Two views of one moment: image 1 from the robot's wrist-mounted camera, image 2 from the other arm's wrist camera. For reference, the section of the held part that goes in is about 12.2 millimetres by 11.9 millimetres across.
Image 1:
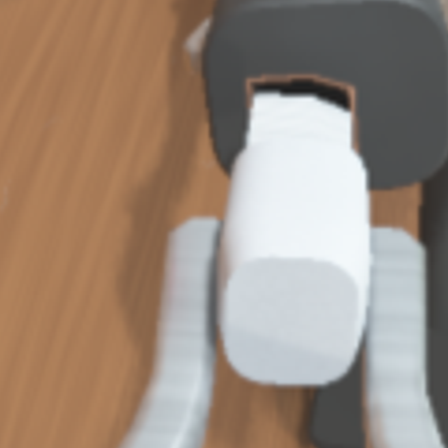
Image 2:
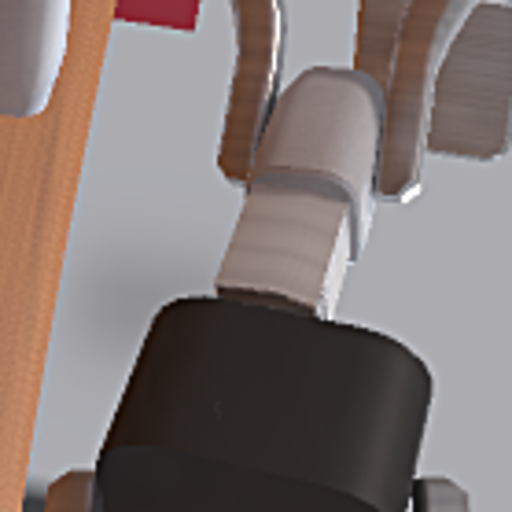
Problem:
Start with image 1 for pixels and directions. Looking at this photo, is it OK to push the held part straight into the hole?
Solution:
Not yet. Roll the held part 7° counterclockwise, as seen from its back end. Then push it straight in.
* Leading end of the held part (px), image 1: [300, 141]
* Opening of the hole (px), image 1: [303, 124]
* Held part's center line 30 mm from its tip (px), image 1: [294, 269]
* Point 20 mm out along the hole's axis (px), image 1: [300, 198]
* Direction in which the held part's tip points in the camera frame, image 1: [0.00, -0.41, 0.91]
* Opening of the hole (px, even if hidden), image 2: [259, 360]
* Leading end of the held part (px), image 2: [269, 325]
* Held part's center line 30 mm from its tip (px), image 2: [325, 154]
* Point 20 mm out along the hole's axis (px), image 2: [301, 235]
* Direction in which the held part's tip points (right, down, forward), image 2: [-0.23, 0.79, -0.56]
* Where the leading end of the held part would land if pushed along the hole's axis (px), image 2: [257, 361]
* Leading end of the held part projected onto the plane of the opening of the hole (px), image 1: [301, 123]
